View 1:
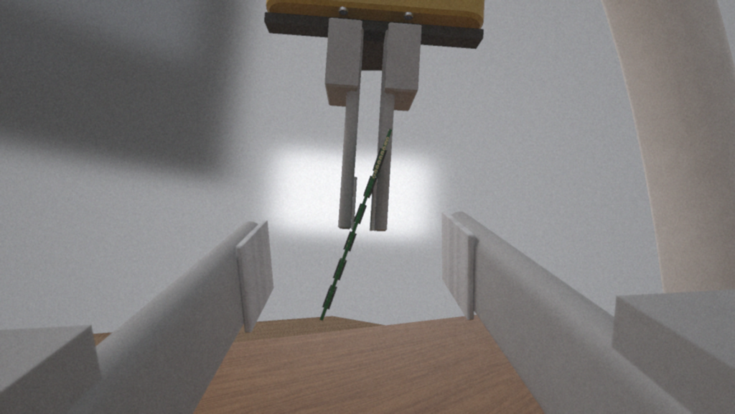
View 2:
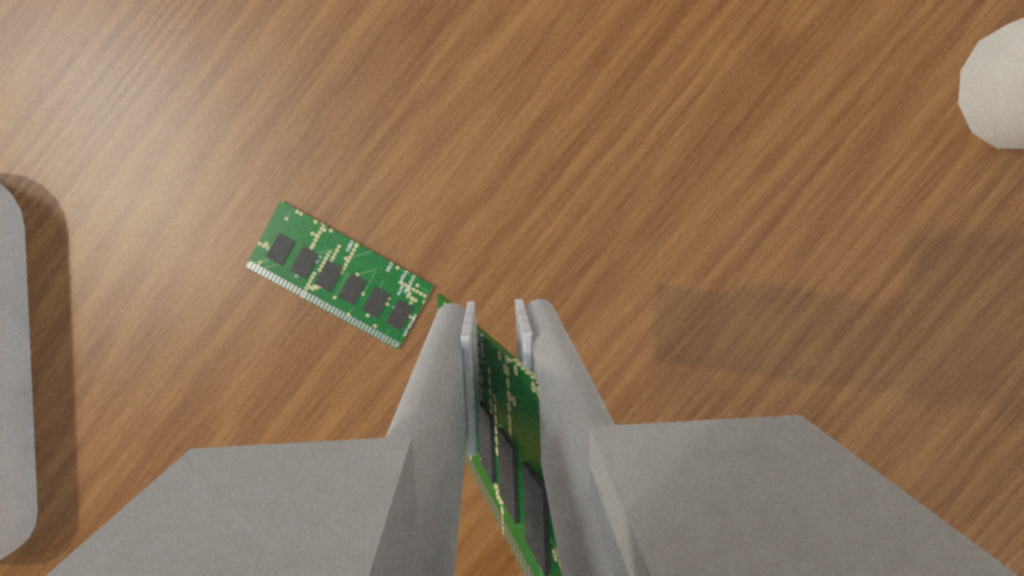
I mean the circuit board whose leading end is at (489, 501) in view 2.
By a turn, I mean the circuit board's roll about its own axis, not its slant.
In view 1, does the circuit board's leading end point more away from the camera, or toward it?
Toward
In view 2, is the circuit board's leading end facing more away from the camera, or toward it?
Away
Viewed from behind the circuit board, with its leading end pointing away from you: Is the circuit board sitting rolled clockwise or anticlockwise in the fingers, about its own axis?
Anticlockwise
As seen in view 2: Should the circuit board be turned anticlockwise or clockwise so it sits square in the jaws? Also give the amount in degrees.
Clockwise, 16°
